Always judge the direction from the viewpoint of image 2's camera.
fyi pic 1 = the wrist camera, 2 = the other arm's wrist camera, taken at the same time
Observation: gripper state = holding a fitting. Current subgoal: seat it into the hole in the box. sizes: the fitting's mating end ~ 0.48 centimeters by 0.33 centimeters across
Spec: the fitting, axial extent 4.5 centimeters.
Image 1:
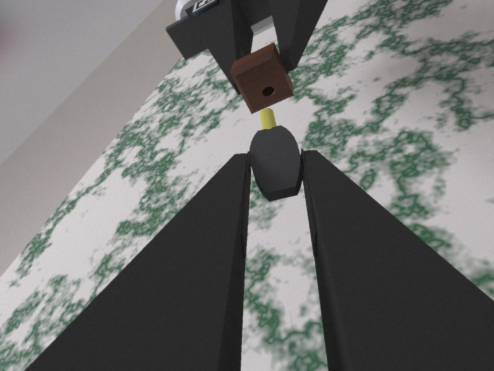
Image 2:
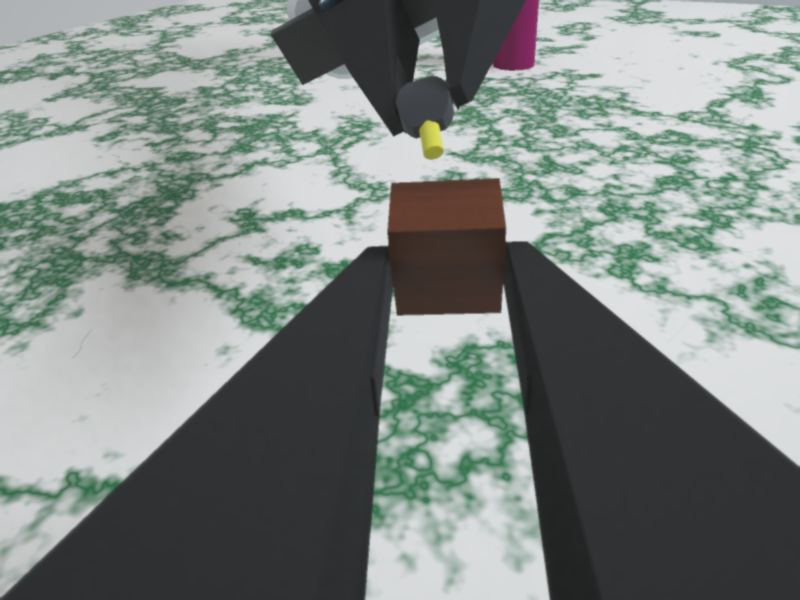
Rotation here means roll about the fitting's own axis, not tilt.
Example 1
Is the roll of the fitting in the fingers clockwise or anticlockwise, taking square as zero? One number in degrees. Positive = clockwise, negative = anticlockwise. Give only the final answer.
10
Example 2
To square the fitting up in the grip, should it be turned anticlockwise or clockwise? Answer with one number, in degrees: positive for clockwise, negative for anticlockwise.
-10
